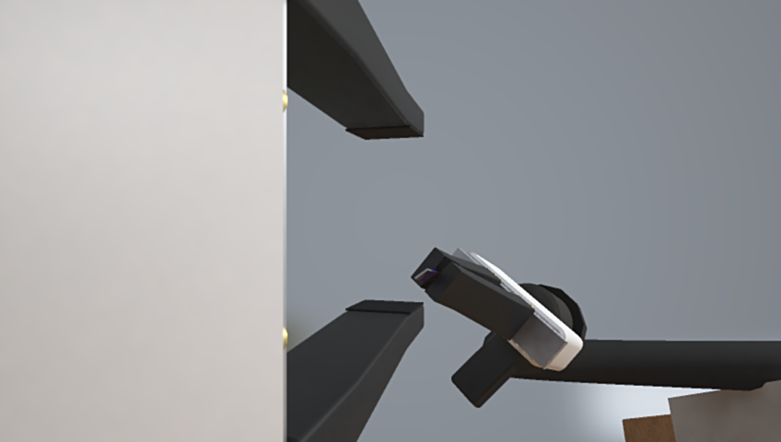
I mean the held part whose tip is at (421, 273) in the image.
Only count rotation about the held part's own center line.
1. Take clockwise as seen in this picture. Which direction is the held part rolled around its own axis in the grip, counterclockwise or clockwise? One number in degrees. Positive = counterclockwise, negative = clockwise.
-18.3

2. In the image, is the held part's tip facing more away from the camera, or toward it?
Toward

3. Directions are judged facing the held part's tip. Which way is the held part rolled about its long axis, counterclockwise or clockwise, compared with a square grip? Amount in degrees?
Clockwise, 18.3°
